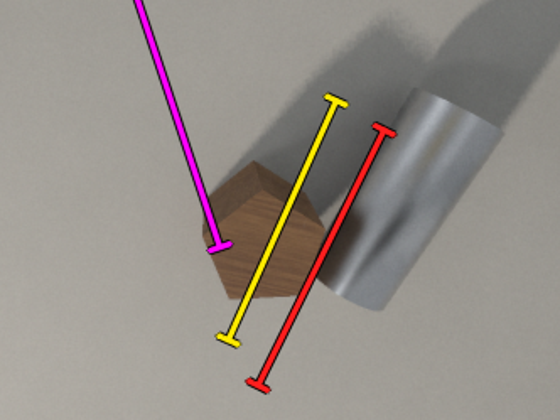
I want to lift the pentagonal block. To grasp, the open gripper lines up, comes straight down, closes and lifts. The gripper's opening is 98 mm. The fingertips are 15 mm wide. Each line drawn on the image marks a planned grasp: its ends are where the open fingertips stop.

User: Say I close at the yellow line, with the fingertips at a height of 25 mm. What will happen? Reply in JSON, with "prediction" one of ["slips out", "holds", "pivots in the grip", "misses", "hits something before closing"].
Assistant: {"prediction": "holds"}
